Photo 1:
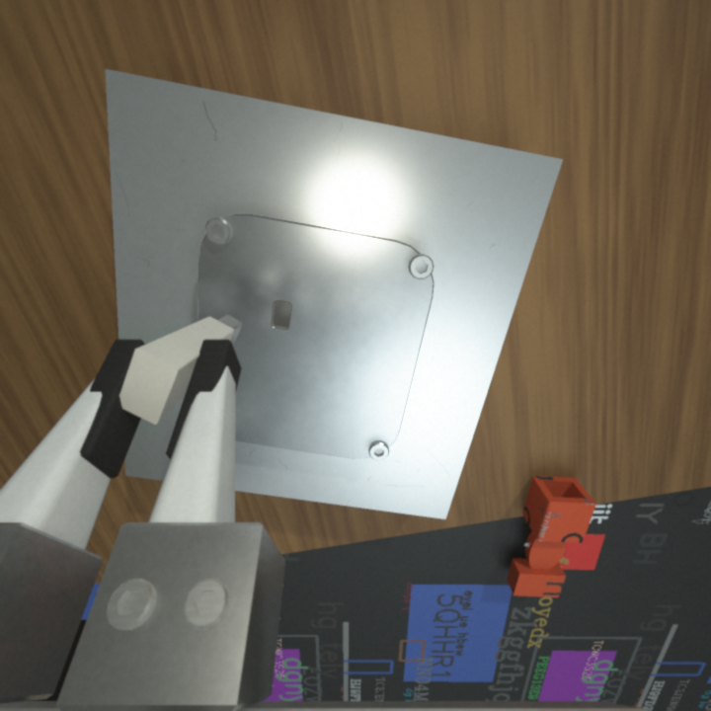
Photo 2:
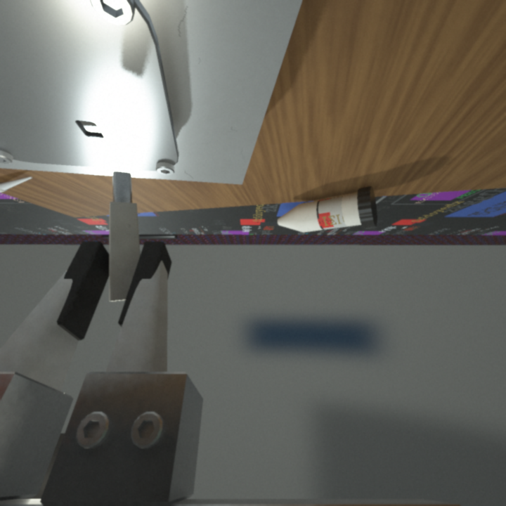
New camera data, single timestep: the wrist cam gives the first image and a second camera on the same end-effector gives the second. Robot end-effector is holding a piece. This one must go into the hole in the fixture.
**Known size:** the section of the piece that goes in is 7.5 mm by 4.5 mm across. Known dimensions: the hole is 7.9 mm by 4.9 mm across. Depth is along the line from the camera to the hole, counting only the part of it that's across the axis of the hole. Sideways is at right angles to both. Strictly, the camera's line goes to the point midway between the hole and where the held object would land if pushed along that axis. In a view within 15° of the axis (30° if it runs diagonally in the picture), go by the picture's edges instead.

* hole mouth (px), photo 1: (281, 315)
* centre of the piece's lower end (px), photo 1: (229, 330)
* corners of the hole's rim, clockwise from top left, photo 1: (274, 300), (291, 303), (288, 329), (271, 326)
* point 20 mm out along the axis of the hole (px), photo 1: (266, 337)
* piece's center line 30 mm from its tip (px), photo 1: (161, 377)
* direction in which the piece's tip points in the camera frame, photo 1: [0.10, -0.34, 0.94]
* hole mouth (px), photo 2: (90, 129)
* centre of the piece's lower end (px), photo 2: (121, 177)
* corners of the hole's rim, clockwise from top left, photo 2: (74, 120), (94, 122), (104, 138), (86, 136)
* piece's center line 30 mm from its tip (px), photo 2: (125, 283)
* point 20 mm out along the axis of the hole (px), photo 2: (83, 195)
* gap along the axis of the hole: 14.6 mm
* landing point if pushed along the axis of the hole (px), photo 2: (125, 129)
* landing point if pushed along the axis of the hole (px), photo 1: (245, 315)

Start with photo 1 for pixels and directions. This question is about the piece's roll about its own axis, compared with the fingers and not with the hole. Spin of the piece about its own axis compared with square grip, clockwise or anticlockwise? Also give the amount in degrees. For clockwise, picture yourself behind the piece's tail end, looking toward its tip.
clockwise, 28 deg

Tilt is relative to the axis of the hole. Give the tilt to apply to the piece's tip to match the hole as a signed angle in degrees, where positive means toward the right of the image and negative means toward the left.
-5°

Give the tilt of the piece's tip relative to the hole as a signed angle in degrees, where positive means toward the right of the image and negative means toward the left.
+5°

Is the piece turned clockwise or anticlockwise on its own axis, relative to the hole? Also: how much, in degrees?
clockwise, 19 deg

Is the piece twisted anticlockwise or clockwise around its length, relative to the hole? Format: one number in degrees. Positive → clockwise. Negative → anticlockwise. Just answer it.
19

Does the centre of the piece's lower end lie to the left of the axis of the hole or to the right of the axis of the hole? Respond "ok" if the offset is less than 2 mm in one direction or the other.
left

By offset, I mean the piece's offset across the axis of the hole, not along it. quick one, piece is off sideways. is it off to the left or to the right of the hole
to the left

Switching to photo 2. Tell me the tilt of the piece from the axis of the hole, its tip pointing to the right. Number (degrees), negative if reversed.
-5
